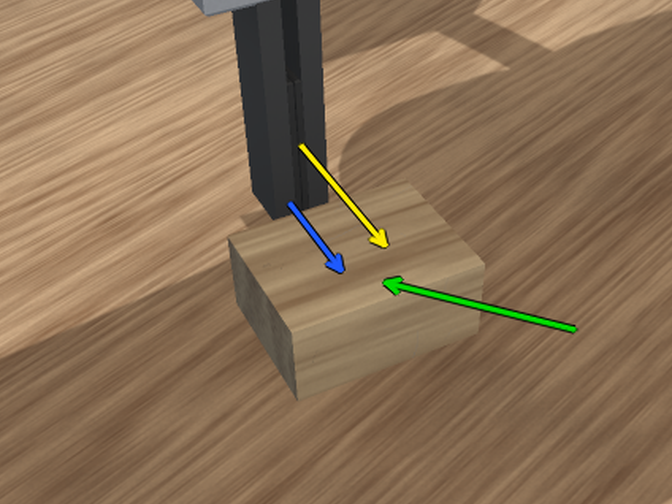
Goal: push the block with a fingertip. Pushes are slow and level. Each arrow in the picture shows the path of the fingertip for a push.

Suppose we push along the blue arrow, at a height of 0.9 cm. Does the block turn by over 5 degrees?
No

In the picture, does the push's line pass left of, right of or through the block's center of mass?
Through it

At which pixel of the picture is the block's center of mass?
(354, 284)

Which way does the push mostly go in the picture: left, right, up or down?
down

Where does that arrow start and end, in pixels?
From (290, 204) to (340, 270)
